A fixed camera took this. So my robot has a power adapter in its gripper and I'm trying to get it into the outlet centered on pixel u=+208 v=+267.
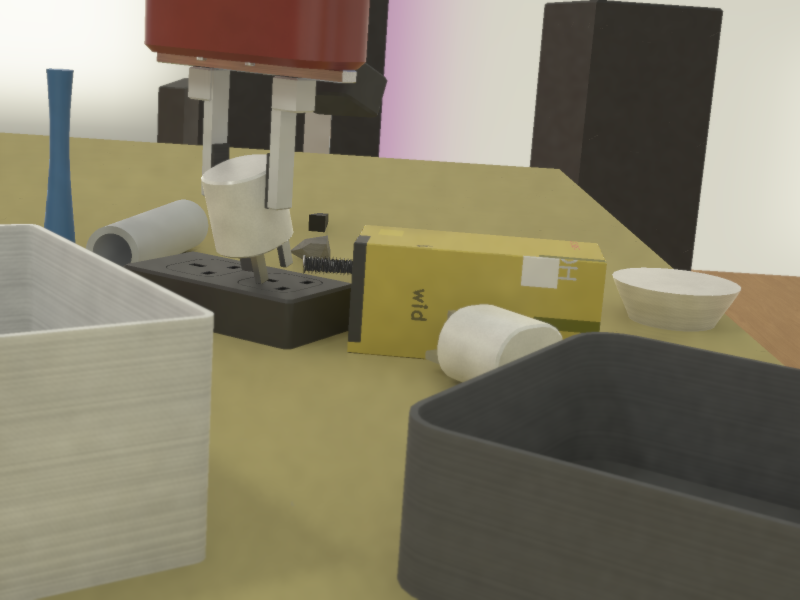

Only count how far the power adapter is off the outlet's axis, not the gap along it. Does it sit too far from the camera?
No.

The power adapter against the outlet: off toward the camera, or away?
toward the camera

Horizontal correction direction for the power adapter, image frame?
left

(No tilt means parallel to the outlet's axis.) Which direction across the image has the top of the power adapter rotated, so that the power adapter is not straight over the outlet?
Left

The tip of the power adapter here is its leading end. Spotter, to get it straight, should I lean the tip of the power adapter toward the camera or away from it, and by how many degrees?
Toward the camera, 10°

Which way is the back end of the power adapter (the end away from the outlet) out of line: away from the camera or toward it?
Toward it

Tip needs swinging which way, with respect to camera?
Toward the camera.
